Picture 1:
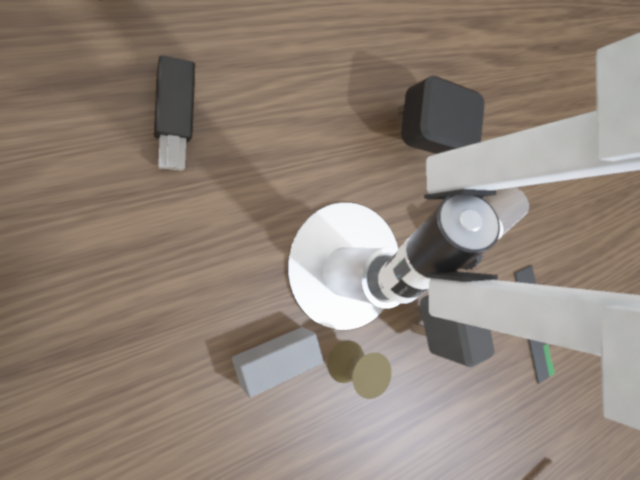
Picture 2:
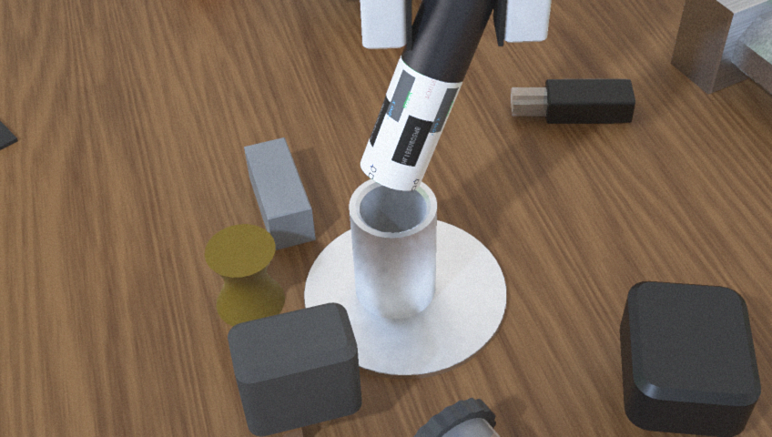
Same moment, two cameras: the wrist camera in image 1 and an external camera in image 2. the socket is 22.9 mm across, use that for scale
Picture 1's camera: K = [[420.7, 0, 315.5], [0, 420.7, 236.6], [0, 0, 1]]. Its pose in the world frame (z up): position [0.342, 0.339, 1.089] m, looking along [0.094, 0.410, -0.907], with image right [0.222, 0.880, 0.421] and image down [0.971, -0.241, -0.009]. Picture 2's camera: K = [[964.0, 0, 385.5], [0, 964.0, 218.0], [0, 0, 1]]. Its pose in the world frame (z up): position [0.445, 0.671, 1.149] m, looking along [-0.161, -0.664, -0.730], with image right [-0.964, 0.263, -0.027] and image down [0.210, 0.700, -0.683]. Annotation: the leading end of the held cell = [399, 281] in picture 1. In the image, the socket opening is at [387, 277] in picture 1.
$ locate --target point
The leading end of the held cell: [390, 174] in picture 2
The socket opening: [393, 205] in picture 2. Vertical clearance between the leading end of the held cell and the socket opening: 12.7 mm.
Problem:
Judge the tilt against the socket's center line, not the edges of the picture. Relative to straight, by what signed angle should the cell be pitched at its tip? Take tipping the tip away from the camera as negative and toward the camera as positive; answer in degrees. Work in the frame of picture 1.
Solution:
+20°
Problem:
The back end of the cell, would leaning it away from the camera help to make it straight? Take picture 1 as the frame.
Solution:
Yes
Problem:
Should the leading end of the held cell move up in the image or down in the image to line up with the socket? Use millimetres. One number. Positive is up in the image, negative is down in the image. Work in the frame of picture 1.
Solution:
0.9
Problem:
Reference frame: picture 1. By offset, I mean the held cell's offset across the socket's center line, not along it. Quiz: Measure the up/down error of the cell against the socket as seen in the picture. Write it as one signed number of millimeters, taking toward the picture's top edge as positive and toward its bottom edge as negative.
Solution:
-0.9 mm
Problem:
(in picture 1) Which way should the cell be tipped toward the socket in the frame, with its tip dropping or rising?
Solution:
rising
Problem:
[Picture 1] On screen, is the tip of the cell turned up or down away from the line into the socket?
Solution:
down
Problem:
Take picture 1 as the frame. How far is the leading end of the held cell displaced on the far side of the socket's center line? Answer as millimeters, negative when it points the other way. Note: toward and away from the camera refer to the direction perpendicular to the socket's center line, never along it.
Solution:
-2.0
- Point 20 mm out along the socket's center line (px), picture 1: [413, 281]
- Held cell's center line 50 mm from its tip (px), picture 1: [443, 243]
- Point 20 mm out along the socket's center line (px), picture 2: [391, 162]
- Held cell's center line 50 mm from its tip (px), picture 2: [444, 36]
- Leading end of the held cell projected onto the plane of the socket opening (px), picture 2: [391, 200]
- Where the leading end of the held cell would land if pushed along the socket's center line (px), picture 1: [384, 279]
